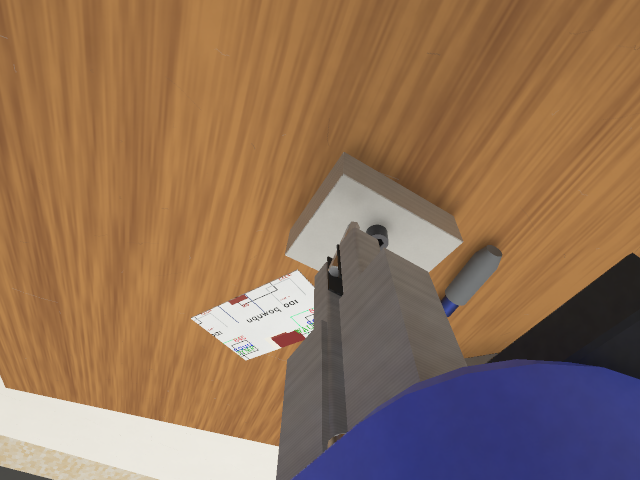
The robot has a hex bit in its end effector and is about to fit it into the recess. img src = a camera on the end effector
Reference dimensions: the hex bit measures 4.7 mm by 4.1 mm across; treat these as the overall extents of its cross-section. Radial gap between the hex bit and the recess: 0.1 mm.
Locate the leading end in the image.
(354, 226)
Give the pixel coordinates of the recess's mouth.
(377, 243)
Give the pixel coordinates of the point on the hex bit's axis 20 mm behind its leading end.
(342, 253)
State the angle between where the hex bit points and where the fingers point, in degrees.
16
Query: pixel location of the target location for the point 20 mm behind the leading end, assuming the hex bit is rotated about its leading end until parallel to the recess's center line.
(354, 261)
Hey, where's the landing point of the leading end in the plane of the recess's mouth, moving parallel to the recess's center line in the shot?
(354, 217)
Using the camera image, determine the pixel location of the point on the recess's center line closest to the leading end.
(378, 252)
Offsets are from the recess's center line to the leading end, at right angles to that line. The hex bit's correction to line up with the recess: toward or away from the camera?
Away
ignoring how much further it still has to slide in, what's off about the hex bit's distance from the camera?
it's too close
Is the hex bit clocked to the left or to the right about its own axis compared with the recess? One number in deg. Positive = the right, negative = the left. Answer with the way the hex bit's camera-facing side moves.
1
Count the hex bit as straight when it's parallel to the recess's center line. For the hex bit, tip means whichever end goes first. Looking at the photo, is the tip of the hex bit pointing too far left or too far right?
It's pointing too far right.
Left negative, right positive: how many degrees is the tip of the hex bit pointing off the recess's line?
11°
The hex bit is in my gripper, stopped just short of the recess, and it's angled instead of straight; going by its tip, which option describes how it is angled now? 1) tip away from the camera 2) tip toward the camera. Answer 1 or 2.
1
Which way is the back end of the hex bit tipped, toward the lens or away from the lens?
Toward the lens
